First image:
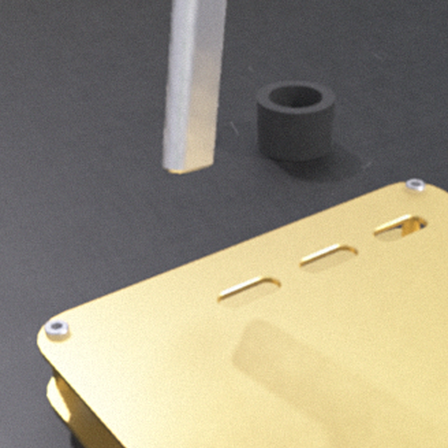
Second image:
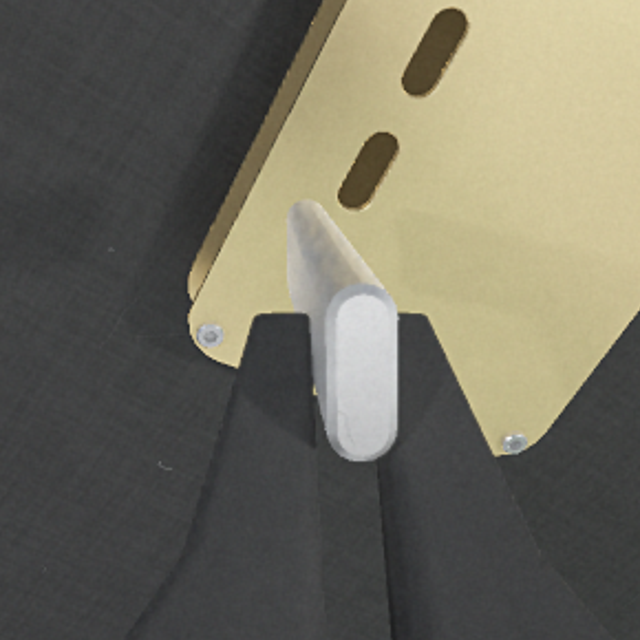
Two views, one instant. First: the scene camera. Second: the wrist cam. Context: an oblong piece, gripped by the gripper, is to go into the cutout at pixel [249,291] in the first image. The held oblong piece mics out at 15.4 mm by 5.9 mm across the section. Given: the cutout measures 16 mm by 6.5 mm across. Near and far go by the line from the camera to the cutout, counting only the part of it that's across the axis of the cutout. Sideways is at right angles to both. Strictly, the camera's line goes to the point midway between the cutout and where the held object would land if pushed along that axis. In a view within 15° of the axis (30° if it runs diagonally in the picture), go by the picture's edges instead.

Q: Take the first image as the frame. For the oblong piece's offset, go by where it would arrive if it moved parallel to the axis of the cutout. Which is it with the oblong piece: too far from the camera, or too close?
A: Too far from the camera, 7.2 mm.
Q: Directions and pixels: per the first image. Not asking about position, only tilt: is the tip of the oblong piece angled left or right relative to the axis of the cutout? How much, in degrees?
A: Left, 7°
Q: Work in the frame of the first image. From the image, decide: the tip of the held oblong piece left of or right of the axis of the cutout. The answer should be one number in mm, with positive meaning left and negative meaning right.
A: +12.6
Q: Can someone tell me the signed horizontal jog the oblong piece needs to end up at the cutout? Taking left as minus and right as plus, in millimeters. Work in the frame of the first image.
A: +12.6 mm
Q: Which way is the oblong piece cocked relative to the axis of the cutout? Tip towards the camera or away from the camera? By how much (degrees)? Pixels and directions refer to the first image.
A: Towards, 17°
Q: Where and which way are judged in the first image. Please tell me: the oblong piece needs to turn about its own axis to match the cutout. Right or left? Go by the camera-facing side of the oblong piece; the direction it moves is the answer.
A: Left
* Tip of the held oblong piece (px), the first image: (187, 167)
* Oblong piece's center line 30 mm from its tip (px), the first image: (198, 21)
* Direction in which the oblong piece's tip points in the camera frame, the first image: [-0.11, 0.93, 0.34]
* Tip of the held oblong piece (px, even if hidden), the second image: (306, 250)
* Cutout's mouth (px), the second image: (368, 173)
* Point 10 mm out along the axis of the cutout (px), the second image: (379, 196)
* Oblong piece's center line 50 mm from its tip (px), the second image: (345, 337)
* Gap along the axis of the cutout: 27.8 mm
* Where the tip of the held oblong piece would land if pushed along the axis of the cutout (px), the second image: (287, 177)
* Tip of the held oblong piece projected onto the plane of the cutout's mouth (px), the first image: (193, 275)
